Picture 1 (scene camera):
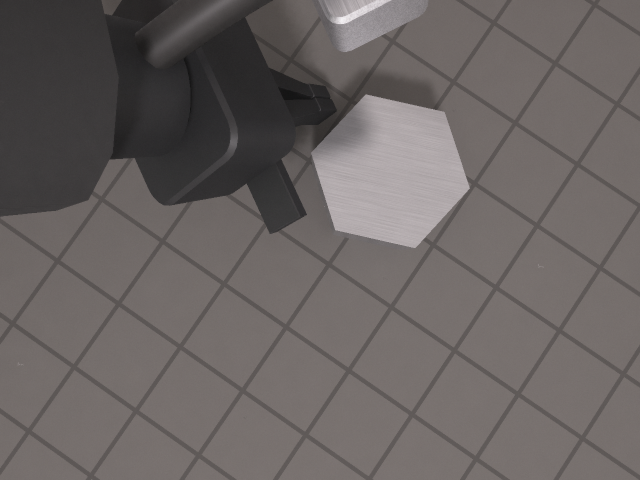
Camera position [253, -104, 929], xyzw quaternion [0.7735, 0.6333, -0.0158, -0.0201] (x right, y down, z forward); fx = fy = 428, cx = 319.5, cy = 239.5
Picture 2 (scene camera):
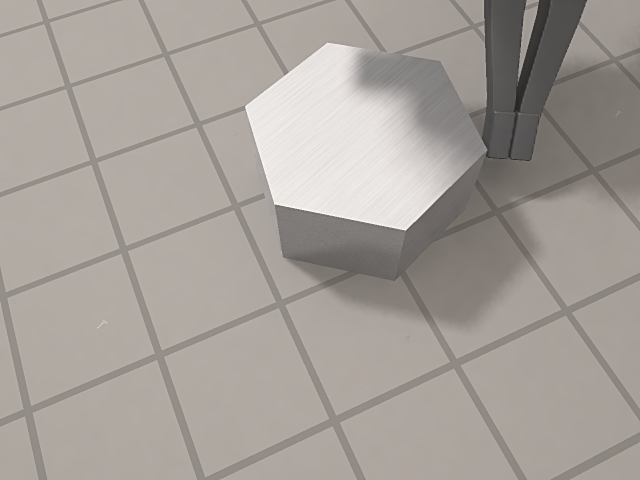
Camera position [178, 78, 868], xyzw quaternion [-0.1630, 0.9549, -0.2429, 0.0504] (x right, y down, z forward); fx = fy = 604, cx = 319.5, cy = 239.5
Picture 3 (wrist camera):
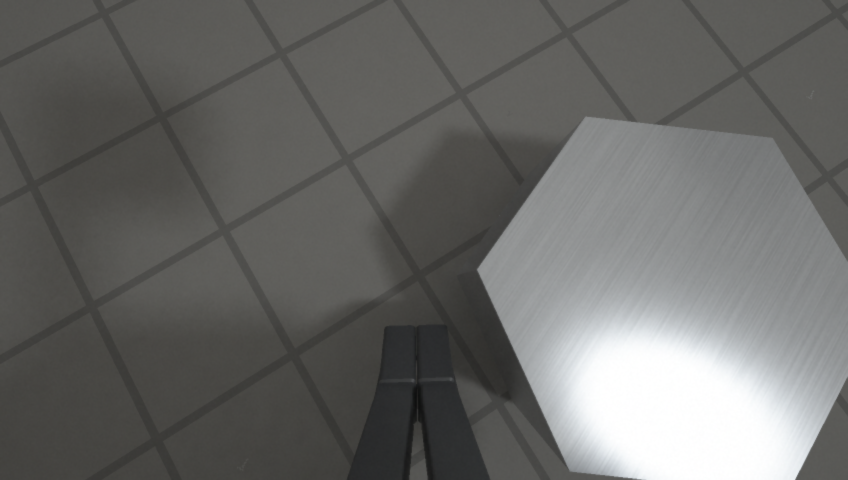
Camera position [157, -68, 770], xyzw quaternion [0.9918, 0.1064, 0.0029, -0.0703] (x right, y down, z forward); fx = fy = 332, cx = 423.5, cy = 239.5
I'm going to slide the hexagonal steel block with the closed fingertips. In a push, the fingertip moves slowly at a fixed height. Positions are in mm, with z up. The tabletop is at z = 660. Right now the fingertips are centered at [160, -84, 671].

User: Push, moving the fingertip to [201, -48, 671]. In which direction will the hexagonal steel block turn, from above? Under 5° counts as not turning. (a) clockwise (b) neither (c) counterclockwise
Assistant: a

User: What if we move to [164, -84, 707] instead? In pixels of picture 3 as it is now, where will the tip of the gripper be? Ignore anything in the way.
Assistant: [436, 385]

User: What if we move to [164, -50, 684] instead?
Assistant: [458, 224]
